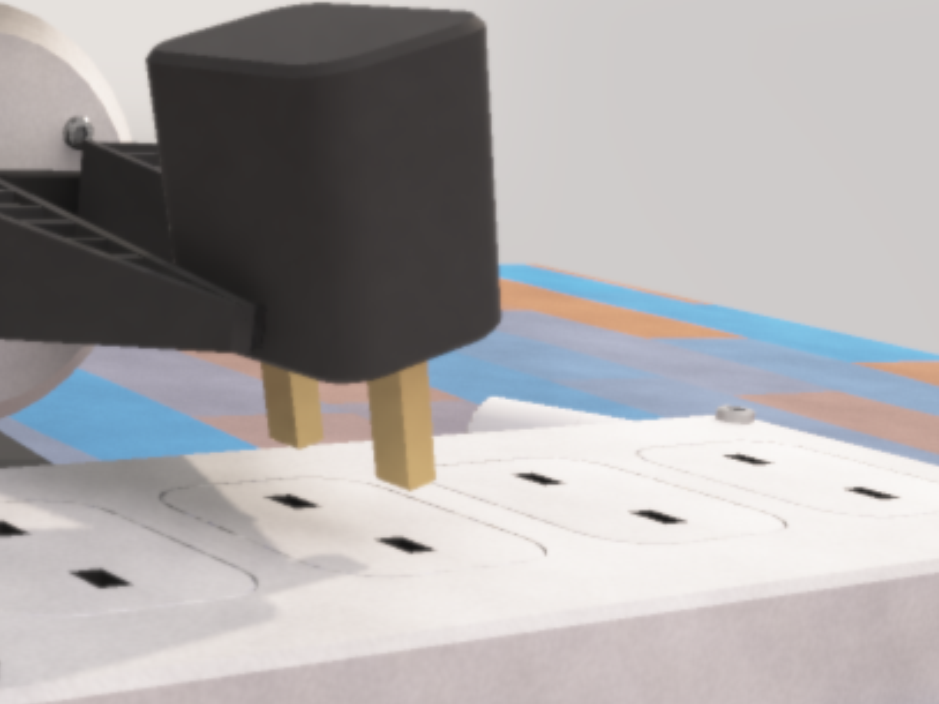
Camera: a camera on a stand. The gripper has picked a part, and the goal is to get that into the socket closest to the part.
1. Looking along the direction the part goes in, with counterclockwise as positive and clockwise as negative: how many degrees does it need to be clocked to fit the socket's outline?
2°

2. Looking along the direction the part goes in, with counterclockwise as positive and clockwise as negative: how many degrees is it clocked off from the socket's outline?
-2°

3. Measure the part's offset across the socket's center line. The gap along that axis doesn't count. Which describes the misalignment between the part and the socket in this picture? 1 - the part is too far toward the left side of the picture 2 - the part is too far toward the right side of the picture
1

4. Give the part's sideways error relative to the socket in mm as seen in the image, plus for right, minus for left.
-0.7 mm

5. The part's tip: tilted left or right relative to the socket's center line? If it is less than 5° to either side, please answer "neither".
Right

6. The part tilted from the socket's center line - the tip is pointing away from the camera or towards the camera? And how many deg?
10° away

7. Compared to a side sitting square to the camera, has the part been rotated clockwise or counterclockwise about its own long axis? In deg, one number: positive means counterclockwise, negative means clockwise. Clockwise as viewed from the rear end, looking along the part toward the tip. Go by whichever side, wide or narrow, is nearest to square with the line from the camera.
35

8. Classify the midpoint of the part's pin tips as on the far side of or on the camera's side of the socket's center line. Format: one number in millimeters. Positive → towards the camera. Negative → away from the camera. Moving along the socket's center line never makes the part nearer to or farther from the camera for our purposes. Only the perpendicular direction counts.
0.7

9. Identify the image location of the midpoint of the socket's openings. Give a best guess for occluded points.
[346, 522]

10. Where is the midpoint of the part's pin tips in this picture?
[349, 461]

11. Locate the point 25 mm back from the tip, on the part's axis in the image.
[329, 261]

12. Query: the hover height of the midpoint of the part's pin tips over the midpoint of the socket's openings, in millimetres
7.8

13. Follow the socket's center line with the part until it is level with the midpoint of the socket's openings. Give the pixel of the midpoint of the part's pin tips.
[341, 523]
